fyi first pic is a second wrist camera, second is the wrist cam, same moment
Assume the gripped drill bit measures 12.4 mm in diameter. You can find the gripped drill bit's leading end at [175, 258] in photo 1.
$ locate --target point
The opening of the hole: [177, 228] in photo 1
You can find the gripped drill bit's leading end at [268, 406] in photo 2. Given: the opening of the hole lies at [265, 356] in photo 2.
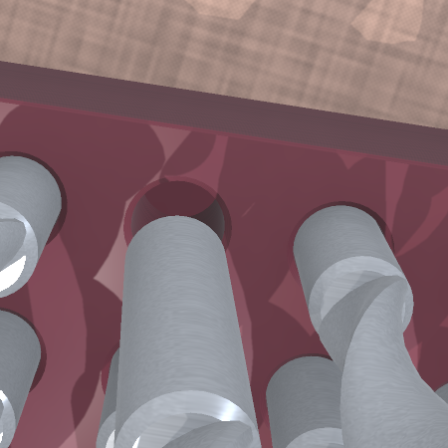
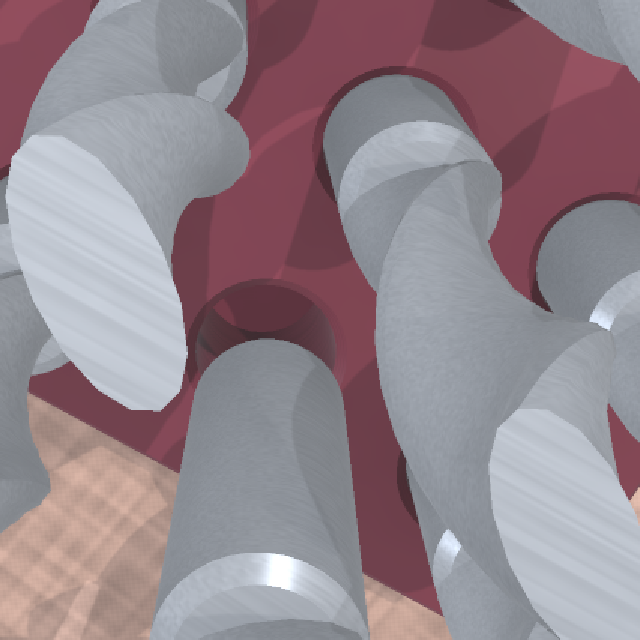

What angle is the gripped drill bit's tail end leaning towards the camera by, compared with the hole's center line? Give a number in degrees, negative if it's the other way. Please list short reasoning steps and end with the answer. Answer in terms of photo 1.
If it were straight, the gripped drill bit would be seen about 23° from end-on
It's seen about 25° from end-on
Its tail end leans 25 - 23 = 2° away from the camera, so its leading end points towards the camera
Final answer: -2
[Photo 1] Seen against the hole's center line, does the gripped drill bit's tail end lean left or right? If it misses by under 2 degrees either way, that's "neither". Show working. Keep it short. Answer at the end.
Leading end at [175, 258]
30 mm back along its center line: [184, 400]
If it were straight, that would be at [166, 387]
The difference has a component of 18.8 px right
At about 10.87 px/mm, that's 18.8 / 10.87 = 1.7 mm
Its tail end leans asin(1.7 / 30) = 3° that way, so its leading end points left
Final answer: right
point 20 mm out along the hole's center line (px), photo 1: [173, 291]
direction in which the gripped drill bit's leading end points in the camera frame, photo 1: [-0.05, -0.23, 0.97]
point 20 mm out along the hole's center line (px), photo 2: [270, 459]
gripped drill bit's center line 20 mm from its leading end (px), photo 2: [264, 514]
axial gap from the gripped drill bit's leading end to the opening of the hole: 10.5 mm
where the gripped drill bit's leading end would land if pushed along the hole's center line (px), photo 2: [265, 356]
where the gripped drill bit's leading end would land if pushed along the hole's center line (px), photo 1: [177, 227]
